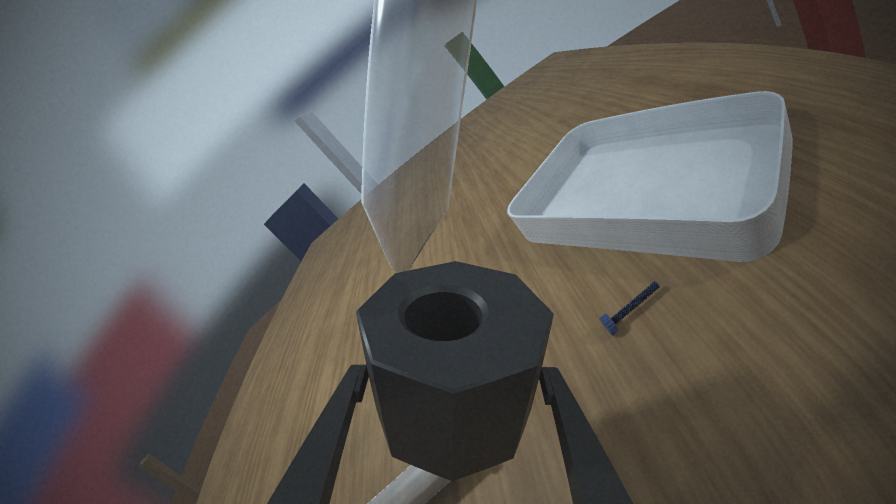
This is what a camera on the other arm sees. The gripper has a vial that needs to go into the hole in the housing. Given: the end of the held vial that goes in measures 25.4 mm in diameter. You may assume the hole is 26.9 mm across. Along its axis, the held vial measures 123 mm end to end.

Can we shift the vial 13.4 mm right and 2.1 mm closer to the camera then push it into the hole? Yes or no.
No. Tilt the vial's tail end 7° left and 2° farther from the camera, pivoting on its tip. Then make that move, and push it straight in.
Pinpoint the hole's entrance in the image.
[443, 310]
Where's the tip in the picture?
[400, 266]
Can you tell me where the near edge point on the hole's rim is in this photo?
[446, 336]
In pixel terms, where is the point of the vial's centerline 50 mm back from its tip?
[413, 108]
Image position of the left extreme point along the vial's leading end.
[390, 265]
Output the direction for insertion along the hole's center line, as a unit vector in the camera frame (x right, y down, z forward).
[0.00, 0.87, 0.49]
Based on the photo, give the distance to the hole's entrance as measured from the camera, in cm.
12.7 cm
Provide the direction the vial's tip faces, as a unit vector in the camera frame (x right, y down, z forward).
[-0.12, 0.85, 0.52]
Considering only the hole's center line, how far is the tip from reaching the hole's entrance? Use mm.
17.0 mm
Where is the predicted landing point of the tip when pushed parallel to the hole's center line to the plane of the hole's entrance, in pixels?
[404, 308]
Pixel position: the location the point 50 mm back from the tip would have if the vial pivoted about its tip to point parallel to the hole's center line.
[391, 106]
